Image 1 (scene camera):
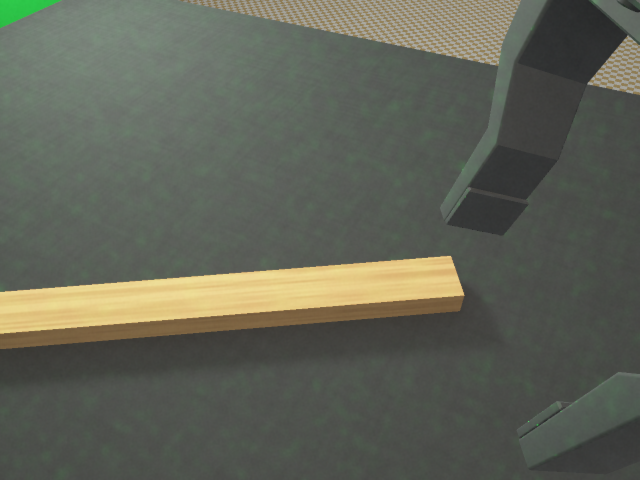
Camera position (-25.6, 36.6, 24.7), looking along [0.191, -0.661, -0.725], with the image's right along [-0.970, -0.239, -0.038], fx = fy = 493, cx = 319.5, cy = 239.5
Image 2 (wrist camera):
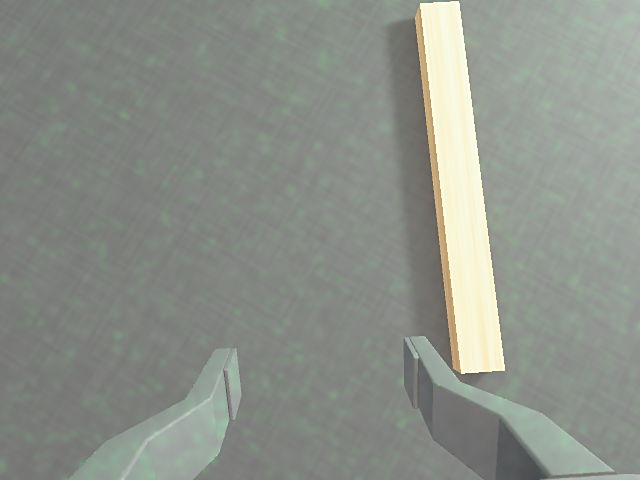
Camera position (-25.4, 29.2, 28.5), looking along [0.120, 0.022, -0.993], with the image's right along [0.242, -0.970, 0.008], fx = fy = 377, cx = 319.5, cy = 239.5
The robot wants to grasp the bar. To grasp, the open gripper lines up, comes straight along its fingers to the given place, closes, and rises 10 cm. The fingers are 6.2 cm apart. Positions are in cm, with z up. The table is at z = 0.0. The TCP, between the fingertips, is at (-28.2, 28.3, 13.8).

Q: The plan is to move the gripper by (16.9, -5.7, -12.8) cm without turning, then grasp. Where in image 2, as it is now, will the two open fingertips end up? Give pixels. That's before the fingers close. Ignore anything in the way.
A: (405, 130) and (485, 125)

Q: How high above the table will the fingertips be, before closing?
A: 1.0 cm

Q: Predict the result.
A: It's held firmly, and lifts cleanly.

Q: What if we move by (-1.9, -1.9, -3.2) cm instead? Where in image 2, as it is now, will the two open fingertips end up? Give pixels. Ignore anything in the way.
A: (282, 408) and (418, 399)

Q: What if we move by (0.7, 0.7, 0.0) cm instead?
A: (225, 349) and (388, 339)

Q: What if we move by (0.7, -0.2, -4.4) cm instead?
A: (264, 338) and (389, 330)

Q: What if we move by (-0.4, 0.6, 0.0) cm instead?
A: (222, 377) and (386, 366)
